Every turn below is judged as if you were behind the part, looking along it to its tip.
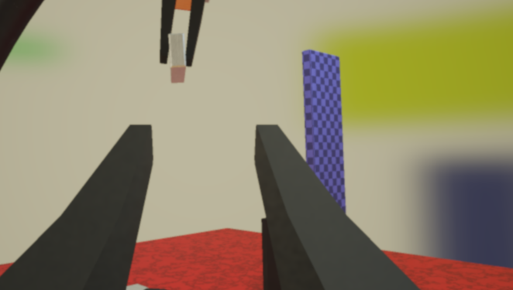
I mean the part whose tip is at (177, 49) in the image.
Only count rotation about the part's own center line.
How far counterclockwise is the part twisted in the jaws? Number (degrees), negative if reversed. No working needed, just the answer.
-10
